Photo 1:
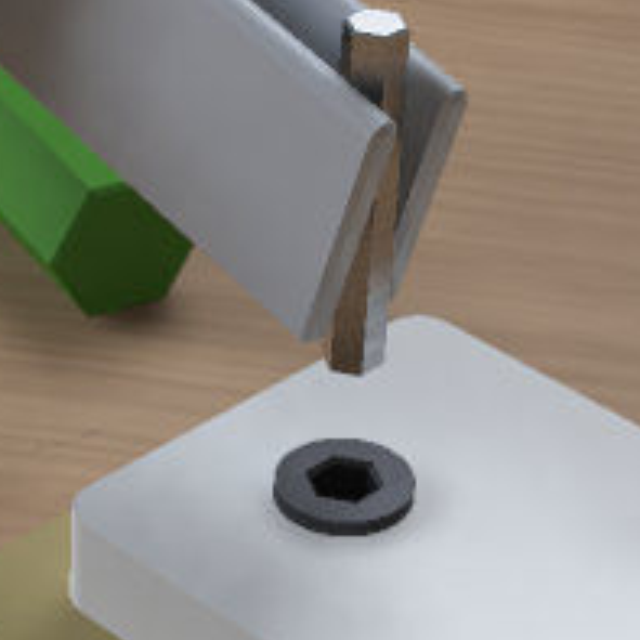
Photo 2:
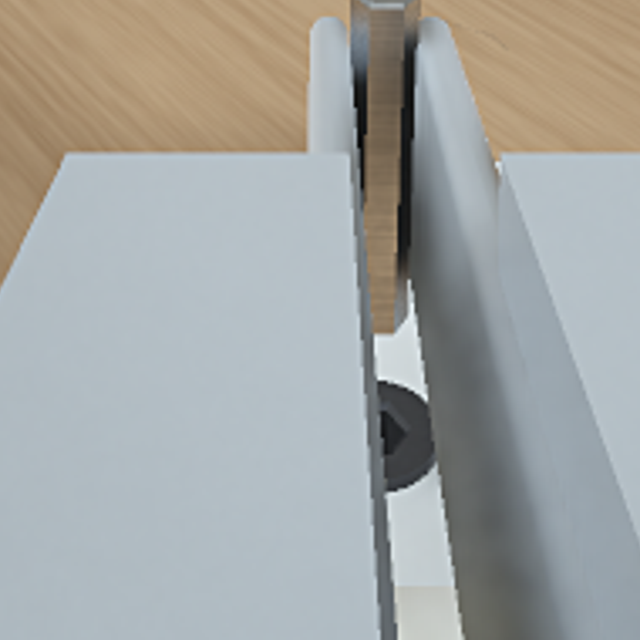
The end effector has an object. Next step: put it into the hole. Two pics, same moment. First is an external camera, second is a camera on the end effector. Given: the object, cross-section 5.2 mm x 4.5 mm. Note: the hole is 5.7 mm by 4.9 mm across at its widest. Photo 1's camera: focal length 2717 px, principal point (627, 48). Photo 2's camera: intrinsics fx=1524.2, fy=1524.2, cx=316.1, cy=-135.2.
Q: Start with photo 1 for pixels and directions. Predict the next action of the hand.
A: It's lined up and straight, so guide it straight in.
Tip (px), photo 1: (352, 361)
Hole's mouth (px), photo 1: (344, 479)
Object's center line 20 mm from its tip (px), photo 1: (368, 143)
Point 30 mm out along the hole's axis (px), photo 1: (368, 160)
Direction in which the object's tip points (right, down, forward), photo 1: [-0.11, 0.89, 0.45]
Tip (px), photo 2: (376, 319)
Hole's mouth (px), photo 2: (371, 428)
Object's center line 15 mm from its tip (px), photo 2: (380, 165)
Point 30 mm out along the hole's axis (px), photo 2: (378, 128)
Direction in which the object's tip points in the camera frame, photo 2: [-0.01, 0.92, 0.40]
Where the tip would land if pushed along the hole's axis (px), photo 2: (373, 427)
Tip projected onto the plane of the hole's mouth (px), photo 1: (343, 479)

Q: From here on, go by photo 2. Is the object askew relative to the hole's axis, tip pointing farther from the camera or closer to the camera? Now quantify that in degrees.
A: 0°
